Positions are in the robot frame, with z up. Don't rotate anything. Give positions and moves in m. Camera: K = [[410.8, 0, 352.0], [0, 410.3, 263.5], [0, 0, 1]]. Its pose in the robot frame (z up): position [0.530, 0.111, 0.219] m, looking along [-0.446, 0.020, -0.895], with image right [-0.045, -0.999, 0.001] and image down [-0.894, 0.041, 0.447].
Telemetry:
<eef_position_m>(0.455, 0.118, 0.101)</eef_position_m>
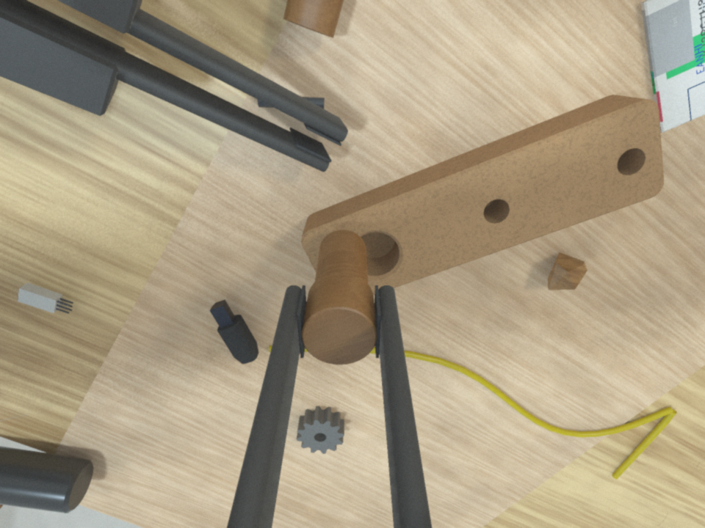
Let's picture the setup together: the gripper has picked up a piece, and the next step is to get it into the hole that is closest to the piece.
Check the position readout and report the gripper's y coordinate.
0.118 m
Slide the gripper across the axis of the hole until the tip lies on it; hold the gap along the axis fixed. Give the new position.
(0.448, 0.104, 0.101)
